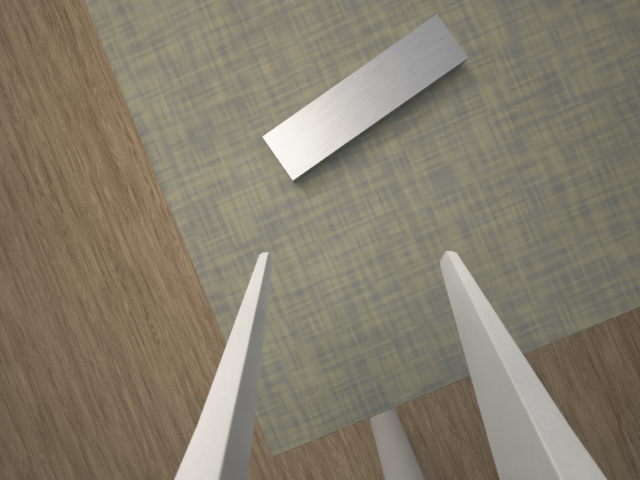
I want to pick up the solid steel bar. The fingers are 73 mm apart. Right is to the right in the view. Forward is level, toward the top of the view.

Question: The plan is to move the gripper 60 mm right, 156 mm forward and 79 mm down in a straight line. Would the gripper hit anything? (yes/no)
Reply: no
